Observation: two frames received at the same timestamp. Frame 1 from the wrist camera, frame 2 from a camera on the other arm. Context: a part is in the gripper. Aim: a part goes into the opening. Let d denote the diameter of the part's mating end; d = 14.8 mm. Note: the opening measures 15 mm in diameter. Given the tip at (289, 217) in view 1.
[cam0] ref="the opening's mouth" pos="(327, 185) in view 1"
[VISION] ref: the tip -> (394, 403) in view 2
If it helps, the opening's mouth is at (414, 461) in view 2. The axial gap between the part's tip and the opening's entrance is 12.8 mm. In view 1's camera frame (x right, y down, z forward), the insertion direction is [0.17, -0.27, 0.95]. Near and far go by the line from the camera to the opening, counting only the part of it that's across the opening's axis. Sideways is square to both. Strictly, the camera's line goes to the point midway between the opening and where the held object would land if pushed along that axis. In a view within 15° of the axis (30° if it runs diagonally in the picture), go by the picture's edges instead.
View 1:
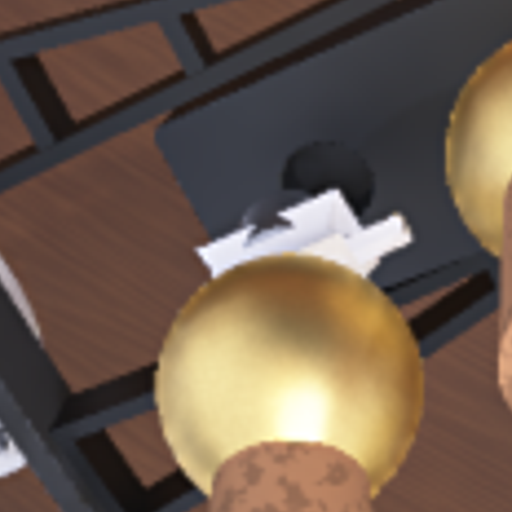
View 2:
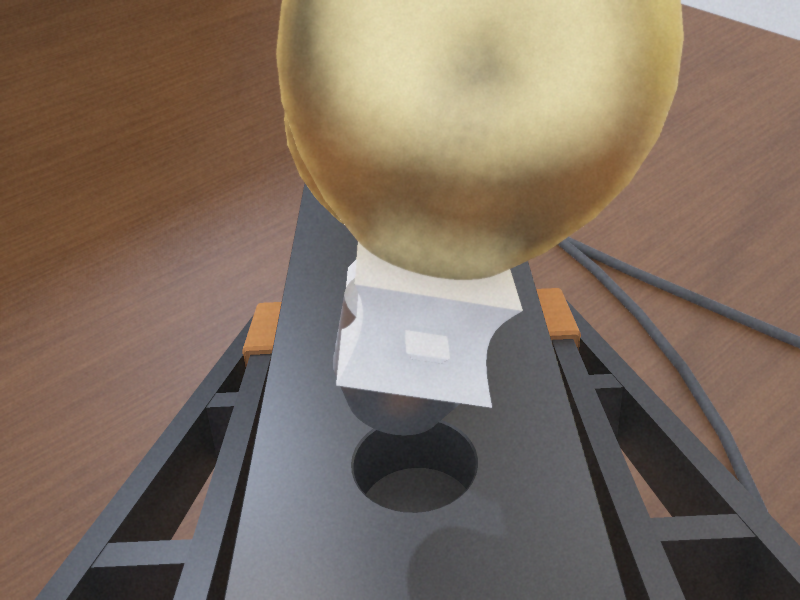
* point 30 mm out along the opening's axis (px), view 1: (291, 273)
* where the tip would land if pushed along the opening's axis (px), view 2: (399, 482)
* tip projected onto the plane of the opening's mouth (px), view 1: (304, 183)

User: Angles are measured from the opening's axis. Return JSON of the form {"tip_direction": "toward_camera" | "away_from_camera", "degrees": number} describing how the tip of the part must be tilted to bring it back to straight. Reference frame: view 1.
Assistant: {"tip_direction": "away_from_camera", "degrees": 5.0}

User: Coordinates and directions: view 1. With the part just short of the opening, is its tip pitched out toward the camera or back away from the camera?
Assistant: Out toward the camera

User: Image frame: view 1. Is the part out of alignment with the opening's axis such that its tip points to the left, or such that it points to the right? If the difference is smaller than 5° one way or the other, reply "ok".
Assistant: left

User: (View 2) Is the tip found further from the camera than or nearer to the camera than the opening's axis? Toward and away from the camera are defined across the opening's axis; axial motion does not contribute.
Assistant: nearer

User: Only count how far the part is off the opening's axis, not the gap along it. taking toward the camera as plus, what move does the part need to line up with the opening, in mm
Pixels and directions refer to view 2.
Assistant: -3.2 mm
